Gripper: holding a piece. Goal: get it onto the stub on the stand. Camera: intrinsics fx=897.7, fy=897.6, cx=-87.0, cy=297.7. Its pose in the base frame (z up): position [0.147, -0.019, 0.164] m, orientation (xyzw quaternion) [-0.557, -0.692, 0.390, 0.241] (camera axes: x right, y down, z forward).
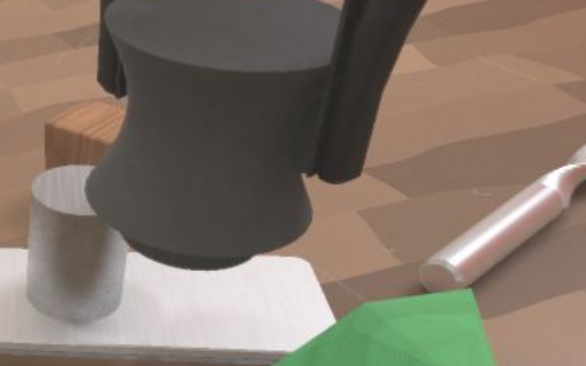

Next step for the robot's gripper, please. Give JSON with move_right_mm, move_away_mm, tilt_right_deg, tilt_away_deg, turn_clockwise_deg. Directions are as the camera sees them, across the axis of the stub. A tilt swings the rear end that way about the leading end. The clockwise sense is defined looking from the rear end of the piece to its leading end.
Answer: {"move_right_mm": -24.7, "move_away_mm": 17.9, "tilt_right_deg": -1, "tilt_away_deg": 1, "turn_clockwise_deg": 0}

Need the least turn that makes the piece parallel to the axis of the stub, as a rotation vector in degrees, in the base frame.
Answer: [1, -1, 0]

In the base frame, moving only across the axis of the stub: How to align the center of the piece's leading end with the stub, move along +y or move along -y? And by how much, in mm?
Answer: -y, 24.8 mm

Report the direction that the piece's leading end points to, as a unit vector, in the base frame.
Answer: [0.00, -0.09, -1.00]

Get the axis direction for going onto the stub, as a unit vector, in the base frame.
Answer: [0.01, -0.07, -1.00]

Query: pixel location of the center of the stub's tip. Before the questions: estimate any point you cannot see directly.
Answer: (83, 189)

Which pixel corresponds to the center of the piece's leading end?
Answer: (188, 231)

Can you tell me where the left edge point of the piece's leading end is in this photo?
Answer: (118, 223)

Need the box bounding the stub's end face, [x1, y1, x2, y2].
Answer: [32, 165, 135, 215]

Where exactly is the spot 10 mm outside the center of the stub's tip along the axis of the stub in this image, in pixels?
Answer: (86, 151)

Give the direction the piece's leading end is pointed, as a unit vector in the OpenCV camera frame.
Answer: [0.02, 0.80, 0.60]

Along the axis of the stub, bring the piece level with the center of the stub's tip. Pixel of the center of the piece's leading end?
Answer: (187, 239)
